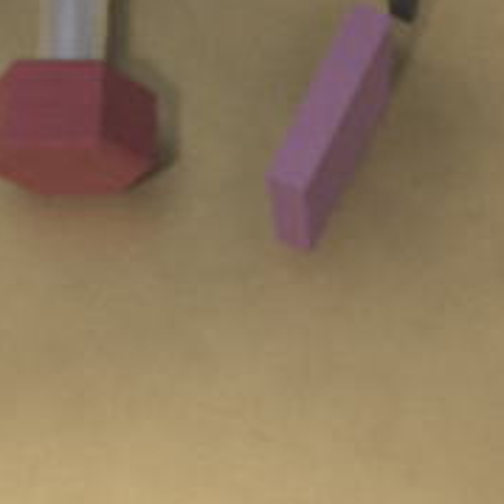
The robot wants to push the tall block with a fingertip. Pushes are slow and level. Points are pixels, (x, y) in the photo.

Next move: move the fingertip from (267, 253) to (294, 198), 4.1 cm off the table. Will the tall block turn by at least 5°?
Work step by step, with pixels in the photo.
In the photo, it goes mostly up.
The center of mass is at (331, 133). Projected to the push's height, it's at (331, 126).
The push's line passes through the center of mass.
Pushing up, through the center of mass, slides it with almost no turn.
Answer: No.
